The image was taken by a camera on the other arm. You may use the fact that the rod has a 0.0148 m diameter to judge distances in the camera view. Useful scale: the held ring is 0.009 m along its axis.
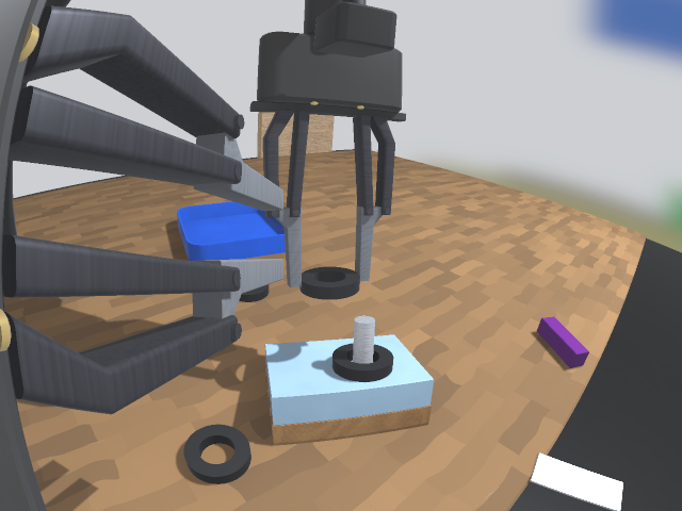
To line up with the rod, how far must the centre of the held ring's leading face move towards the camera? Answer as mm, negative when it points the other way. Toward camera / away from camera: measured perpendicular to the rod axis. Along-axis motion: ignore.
21.4
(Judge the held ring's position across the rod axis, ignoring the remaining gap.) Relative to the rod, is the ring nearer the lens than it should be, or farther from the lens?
Farther
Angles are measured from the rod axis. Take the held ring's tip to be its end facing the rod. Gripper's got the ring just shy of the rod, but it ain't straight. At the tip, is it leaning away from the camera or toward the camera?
Away
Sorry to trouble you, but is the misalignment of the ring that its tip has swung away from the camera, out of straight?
Yes
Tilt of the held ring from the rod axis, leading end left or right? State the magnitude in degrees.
Right, 1.0°
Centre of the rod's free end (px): (364, 319)
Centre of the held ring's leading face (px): (329, 288)
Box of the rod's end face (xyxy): [354, 315, 375, 323]
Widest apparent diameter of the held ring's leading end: 60 px
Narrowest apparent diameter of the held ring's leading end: 22 px
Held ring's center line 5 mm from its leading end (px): (329, 281)
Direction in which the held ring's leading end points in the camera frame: [0.00, 0.96, 0.29]
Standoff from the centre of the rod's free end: 16.1 mm
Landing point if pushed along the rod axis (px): (329, 308)
